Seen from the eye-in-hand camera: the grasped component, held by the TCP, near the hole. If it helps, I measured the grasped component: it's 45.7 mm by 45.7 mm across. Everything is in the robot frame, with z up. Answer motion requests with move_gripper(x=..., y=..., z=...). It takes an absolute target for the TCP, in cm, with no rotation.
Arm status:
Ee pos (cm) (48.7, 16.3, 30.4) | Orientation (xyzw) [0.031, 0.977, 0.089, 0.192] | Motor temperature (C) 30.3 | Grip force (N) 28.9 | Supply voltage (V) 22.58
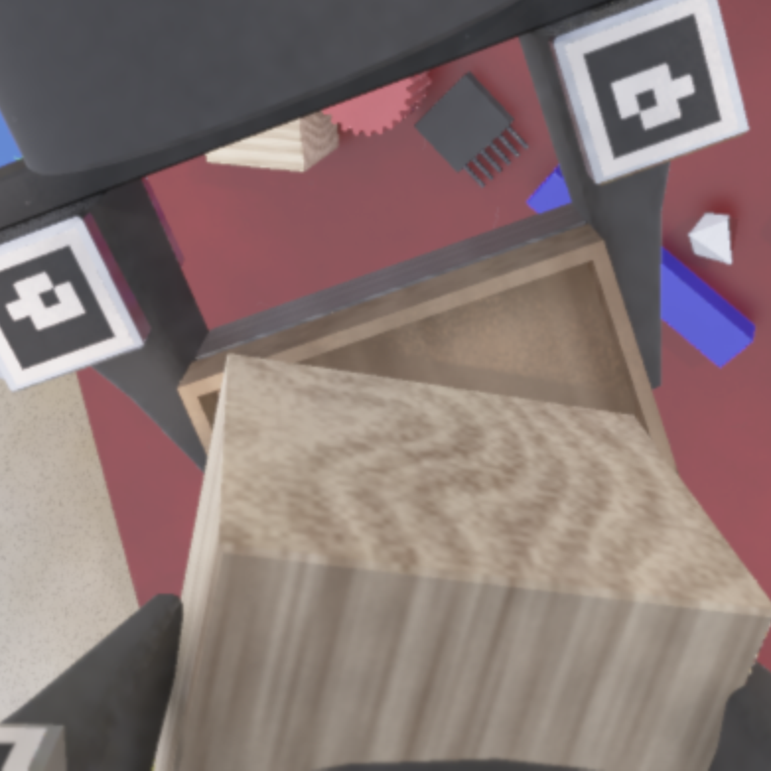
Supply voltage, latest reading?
22.58 V
